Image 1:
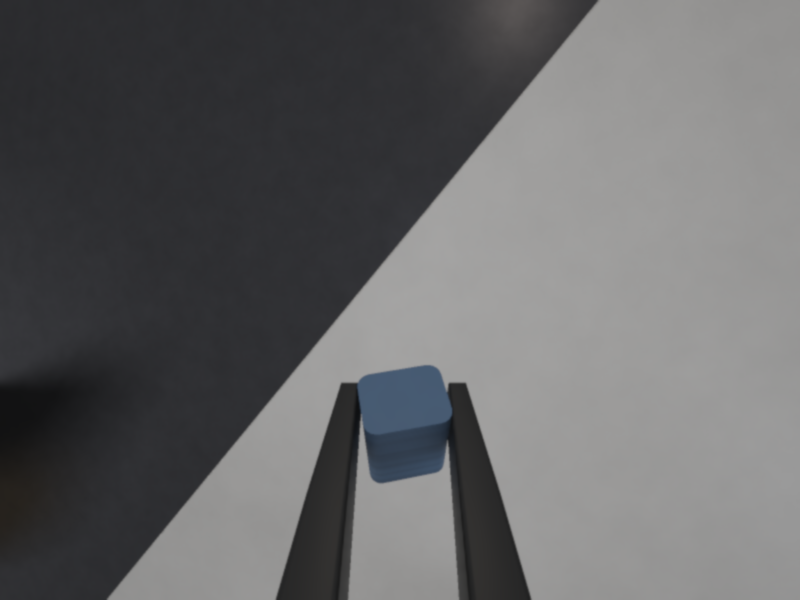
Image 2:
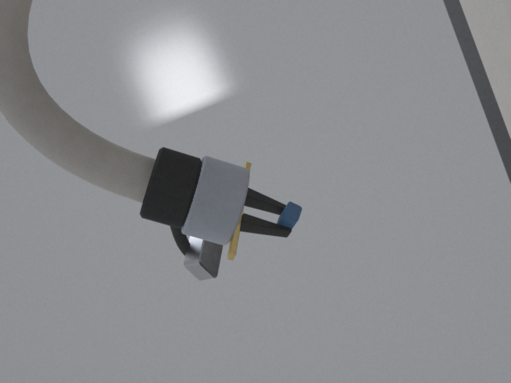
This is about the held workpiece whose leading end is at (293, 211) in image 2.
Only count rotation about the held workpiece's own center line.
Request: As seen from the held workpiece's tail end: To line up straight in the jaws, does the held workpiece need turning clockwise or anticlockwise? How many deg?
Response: clockwise, 11 deg

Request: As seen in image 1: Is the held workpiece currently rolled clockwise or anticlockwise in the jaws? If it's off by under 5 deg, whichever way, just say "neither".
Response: anticlockwise

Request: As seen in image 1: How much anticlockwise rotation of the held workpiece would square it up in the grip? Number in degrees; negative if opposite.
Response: -11
